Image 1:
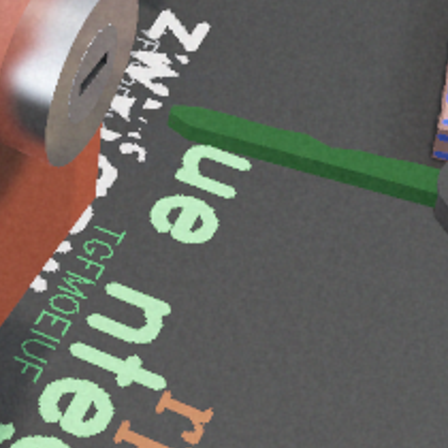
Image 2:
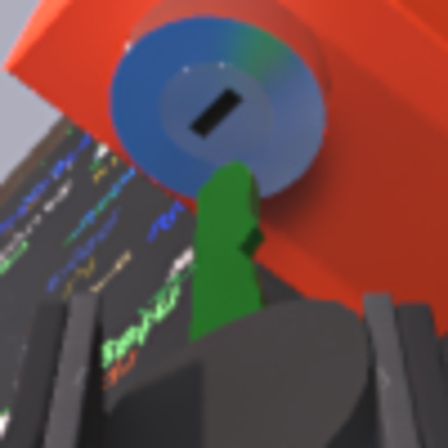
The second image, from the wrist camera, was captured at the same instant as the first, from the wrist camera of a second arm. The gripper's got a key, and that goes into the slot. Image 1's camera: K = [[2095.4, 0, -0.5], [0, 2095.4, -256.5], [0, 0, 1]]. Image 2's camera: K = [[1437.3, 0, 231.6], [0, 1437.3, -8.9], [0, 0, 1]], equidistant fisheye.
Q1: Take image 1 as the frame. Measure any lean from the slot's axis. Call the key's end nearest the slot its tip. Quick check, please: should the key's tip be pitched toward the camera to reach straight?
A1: No
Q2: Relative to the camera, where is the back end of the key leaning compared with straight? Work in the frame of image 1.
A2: Away from the camera
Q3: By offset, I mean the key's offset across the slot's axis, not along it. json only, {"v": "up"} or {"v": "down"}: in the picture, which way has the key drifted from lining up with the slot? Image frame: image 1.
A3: {"v": "down"}
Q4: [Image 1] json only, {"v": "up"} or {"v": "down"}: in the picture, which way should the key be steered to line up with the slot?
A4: {"v": "up"}
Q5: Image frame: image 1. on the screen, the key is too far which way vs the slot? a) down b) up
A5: a
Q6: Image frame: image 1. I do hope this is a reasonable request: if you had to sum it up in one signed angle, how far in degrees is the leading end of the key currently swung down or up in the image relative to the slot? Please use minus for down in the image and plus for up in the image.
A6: -7°
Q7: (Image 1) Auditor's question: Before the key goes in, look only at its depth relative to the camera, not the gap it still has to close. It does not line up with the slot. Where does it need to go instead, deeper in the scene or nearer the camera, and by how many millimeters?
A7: Nearer the camera, 3 mm
